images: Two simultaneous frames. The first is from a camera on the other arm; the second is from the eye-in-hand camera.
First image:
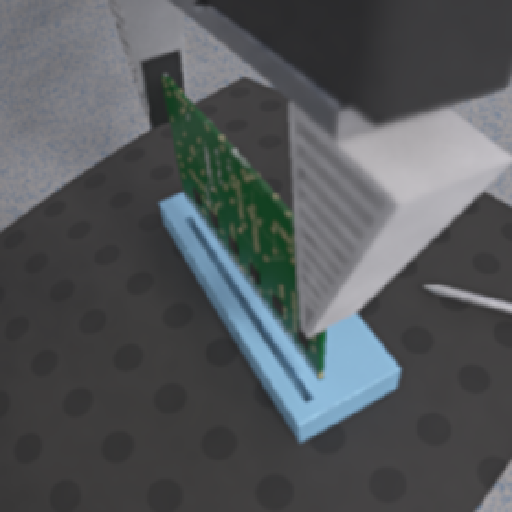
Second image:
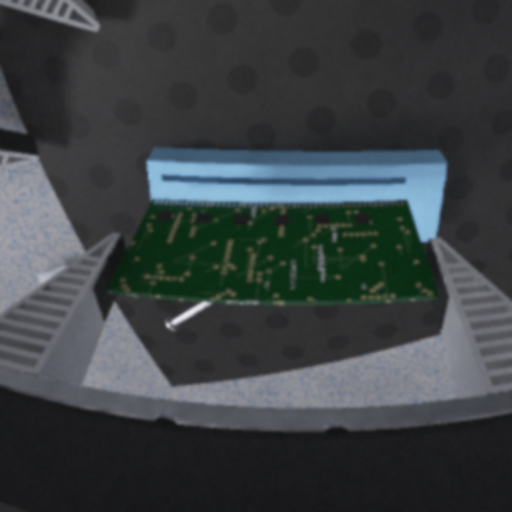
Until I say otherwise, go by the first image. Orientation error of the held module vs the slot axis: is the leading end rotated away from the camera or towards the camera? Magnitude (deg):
away, 1 deg

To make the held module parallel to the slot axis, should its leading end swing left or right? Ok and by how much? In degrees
right, 2 deg

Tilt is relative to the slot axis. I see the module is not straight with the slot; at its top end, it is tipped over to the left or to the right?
It is tipped to the right.

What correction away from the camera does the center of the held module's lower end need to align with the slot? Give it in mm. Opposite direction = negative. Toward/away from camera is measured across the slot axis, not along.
0.9

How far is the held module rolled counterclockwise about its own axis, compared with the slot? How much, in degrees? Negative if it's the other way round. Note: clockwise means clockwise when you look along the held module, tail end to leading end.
2

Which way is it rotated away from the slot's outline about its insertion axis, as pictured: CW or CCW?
CCW

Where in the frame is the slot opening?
(239, 296)

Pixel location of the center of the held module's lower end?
(242, 273)

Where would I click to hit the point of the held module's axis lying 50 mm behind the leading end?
(228, 155)

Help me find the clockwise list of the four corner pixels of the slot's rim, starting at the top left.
(185, 220), (192, 217), (312, 396), (303, 401)

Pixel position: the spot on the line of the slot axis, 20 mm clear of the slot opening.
(231, 258)

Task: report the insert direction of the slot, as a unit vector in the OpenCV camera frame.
[-0.01, 0.54, 0.84]

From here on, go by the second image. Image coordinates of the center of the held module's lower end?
(278, 203)

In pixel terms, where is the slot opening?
(283, 181)

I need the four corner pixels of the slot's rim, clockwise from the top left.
(163, 174), (403, 177), (403, 184), (164, 181)

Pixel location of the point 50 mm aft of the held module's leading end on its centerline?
(269, 294)

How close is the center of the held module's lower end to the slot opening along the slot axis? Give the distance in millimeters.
12.7 mm

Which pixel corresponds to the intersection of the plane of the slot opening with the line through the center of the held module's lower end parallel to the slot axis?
(279, 186)

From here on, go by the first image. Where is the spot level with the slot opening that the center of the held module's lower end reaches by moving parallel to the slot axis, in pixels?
(247, 296)

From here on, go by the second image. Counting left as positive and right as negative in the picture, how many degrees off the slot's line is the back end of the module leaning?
2°

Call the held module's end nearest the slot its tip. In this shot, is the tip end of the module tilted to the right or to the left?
It's tilted to the right.
